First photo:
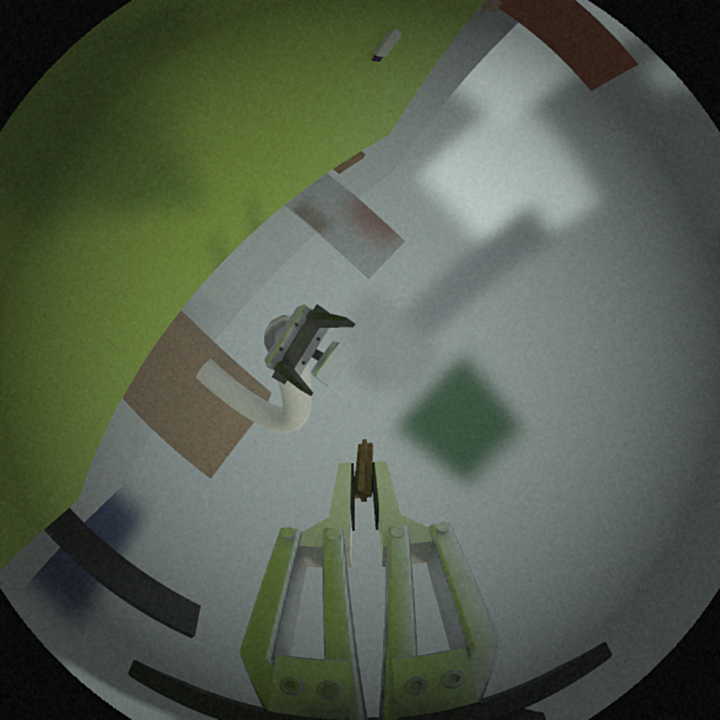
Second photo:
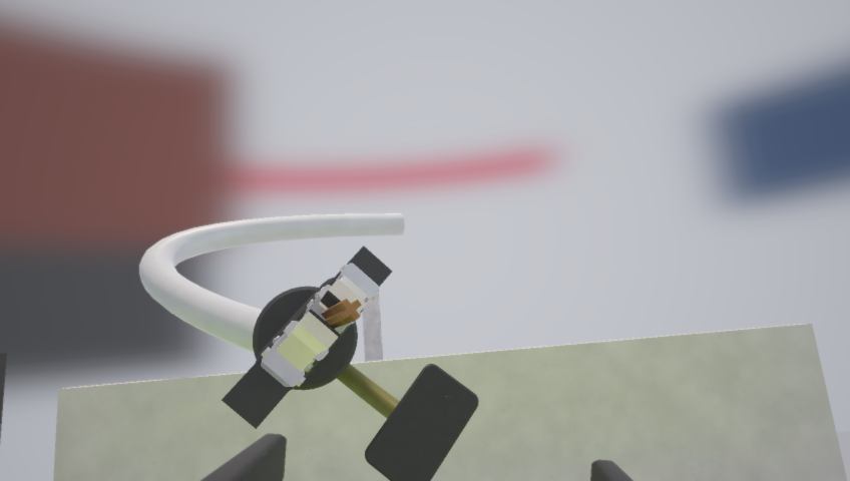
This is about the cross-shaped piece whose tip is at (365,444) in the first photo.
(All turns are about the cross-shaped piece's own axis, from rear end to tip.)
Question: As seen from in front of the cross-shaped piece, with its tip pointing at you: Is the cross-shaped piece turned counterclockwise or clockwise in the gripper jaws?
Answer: Clockwise
